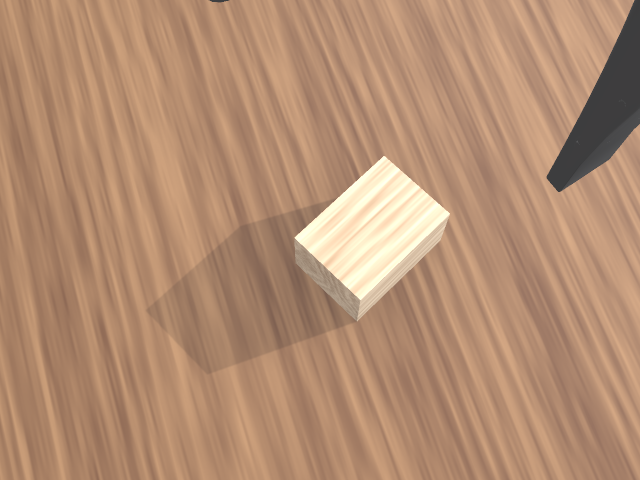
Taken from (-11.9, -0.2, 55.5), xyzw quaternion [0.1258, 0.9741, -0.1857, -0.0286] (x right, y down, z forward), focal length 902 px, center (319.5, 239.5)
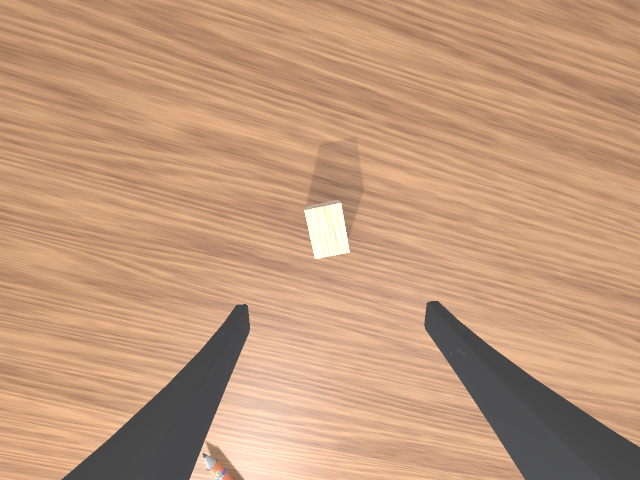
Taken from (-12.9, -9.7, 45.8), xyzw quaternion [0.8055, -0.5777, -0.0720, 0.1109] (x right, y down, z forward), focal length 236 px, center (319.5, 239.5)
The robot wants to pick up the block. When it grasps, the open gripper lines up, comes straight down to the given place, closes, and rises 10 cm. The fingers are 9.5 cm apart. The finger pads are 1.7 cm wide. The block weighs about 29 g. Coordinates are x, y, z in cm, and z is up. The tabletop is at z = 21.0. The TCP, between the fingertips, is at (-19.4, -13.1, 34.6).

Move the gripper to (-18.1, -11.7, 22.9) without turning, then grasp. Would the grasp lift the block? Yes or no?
Yes

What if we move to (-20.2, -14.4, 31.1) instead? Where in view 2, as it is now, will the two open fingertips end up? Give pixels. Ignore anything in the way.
(278, 302) and (415, 300)

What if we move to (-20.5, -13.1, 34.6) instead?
(244, 333) and (417, 330)

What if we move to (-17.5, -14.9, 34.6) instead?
(292, 294) and (473, 291)

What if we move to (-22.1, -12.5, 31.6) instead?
(242, 322) and (381, 319)

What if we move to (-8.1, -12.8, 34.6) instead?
(309, 89) and (534, 87)

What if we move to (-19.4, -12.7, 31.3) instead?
(257, 286) and (398, 284)

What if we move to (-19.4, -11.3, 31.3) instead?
(236, 281) and (379, 279)

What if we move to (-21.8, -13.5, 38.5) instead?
(216, 426) and (452, 422)
